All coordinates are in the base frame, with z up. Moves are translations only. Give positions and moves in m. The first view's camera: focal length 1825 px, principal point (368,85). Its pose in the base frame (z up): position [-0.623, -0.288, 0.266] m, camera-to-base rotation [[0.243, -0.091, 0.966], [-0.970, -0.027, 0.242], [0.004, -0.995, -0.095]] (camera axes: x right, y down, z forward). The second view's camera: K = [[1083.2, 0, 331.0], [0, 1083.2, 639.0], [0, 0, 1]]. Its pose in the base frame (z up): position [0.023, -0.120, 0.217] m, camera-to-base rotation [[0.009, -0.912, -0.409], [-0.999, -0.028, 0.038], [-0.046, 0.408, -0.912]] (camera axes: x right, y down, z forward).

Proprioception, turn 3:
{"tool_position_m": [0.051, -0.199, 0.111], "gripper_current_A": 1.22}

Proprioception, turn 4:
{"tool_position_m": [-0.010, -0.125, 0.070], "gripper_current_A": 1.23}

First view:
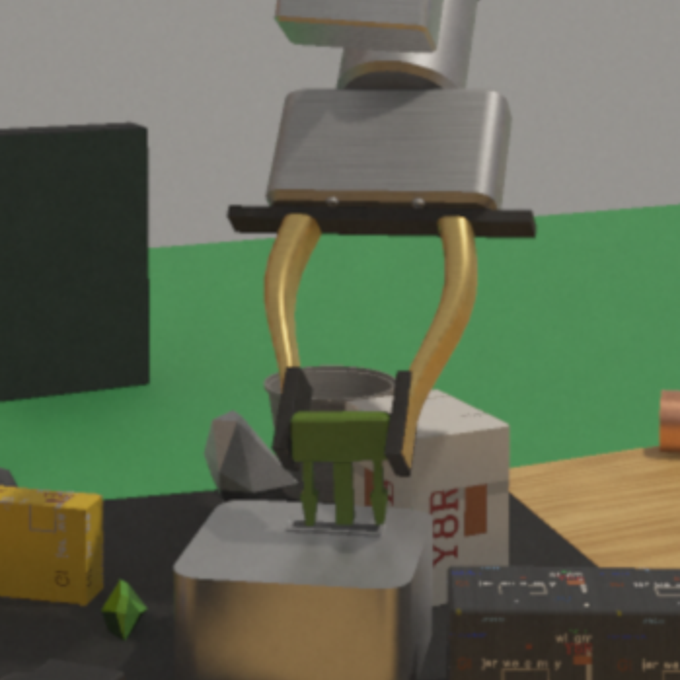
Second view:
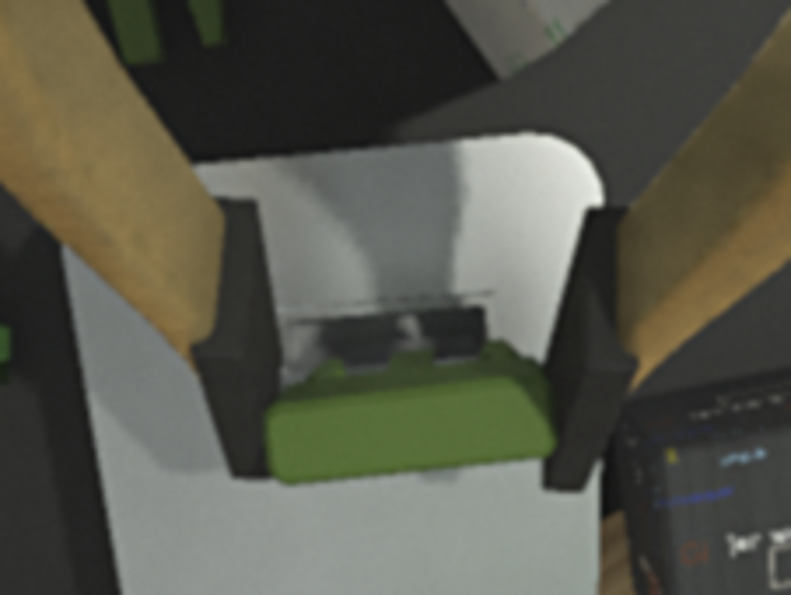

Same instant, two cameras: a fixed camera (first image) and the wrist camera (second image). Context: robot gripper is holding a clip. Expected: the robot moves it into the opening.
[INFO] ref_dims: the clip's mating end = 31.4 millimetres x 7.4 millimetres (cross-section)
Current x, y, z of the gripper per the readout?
[-0.010, -0.125, 0.070]
